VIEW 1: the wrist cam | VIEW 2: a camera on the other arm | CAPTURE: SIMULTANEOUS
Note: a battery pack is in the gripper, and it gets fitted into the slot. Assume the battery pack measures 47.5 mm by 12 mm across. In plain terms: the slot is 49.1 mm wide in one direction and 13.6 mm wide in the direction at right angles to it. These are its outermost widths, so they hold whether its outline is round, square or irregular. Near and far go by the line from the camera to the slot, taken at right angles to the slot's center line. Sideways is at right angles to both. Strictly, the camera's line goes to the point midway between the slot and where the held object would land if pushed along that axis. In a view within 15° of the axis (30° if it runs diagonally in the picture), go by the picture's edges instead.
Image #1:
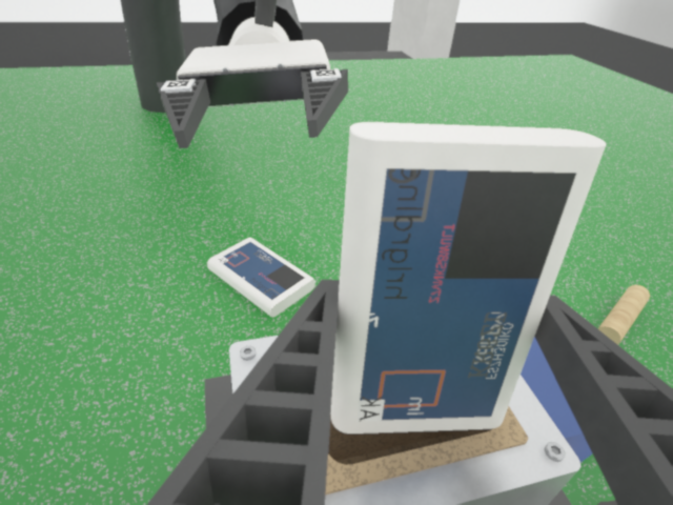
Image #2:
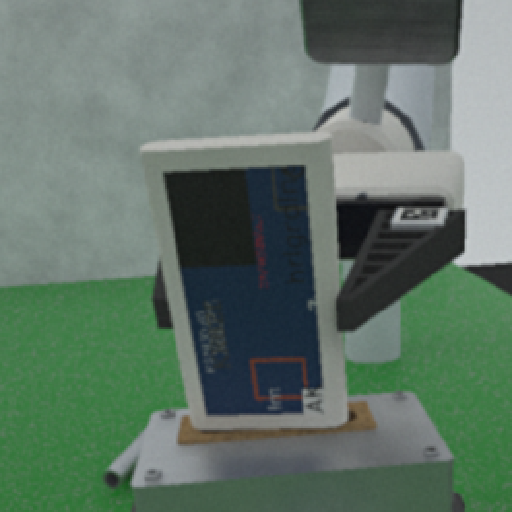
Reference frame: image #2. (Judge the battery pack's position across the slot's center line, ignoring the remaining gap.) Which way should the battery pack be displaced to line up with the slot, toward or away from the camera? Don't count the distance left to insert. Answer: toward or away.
away

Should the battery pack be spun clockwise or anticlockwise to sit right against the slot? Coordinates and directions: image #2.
anticlockwise

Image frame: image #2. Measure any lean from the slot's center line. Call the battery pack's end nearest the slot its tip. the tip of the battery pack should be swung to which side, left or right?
left

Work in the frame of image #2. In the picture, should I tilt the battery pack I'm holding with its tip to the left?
Yes

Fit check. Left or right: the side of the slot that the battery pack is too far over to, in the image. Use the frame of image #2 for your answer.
Left

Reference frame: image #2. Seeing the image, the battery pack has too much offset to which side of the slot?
The left

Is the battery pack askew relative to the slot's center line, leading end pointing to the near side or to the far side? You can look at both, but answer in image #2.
Far side

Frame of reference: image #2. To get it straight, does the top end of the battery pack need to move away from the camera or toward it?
Away

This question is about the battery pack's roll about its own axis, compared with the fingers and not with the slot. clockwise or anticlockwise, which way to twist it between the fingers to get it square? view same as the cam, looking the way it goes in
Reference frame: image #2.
clockwise
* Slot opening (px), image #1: (412, 423)
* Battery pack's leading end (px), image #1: (416, 412)
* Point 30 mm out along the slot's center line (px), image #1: (434, 354)
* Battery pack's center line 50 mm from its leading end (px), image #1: (450, 257)
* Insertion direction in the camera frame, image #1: [-0.06, 0.78, 0.62]
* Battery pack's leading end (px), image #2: (269, 419)
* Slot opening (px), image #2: (276, 420)
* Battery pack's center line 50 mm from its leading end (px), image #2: (248, 252)
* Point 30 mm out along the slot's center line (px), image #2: (268, 321)
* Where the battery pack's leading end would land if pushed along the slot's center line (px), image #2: (270, 423)
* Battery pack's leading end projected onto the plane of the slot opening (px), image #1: (416, 414)
